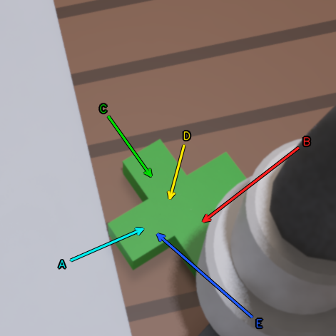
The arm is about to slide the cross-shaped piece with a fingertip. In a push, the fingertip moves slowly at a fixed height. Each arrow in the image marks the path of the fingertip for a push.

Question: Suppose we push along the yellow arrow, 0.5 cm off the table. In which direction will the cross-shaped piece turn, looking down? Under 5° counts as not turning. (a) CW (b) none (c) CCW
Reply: c

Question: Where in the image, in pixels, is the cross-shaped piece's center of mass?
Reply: [179, 210]

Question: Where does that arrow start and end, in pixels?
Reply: From [184, 145] to [169, 198]
